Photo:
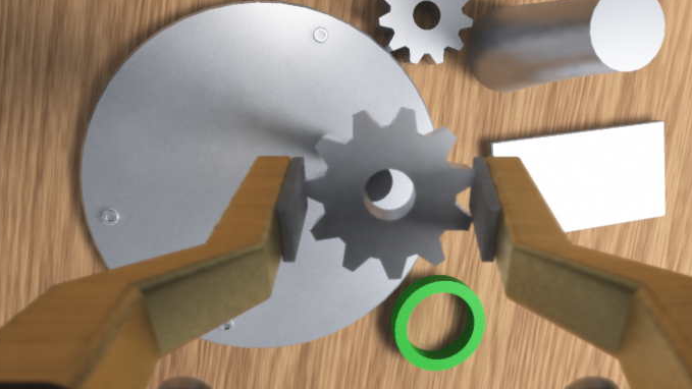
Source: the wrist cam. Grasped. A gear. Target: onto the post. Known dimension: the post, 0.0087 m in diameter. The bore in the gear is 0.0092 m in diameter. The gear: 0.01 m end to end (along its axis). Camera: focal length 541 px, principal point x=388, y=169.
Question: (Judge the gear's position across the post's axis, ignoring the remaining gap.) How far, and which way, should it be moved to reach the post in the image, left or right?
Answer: 1.1 mm left

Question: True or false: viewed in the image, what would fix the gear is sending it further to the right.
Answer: False

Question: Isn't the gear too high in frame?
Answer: Yes

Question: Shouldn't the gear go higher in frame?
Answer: No

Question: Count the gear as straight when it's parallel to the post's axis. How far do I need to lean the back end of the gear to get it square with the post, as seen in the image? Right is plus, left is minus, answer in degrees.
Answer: 12°

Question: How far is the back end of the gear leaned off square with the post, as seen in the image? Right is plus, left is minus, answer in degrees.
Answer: -12°

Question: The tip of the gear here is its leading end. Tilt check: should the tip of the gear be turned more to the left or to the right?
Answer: left
